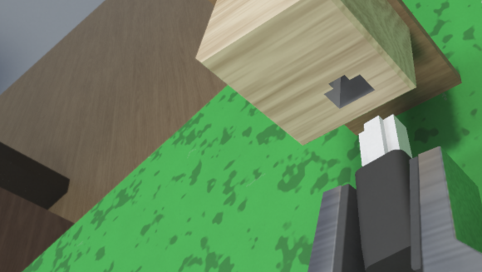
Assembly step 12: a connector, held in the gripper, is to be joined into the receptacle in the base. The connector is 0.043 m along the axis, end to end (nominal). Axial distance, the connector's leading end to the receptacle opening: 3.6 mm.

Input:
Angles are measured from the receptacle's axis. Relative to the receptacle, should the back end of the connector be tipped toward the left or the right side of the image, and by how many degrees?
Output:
Toward the left side, 4 degrees
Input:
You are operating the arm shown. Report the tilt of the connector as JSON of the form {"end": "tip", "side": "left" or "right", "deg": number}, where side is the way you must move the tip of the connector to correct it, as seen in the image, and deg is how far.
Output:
{"end": "tip", "side": "right", "deg": 4}
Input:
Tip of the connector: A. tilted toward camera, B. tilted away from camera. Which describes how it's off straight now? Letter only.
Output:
B
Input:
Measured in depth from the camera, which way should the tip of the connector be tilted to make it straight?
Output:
Toward the camera
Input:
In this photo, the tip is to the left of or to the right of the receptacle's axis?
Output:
Right
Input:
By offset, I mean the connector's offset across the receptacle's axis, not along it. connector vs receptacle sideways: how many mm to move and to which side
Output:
9 mm, left
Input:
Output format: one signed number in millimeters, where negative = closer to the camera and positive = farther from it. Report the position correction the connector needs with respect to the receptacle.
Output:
-11
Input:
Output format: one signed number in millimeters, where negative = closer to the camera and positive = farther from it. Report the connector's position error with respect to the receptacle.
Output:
11
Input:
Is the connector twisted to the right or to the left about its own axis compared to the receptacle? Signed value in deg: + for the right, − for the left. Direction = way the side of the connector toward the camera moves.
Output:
0
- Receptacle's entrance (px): (349, 92)
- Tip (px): (382, 130)
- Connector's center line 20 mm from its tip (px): (391, 186)
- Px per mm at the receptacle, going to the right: 3.7
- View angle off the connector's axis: 45°
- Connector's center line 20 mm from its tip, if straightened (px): (385, 188)
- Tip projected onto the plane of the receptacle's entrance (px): (381, 120)
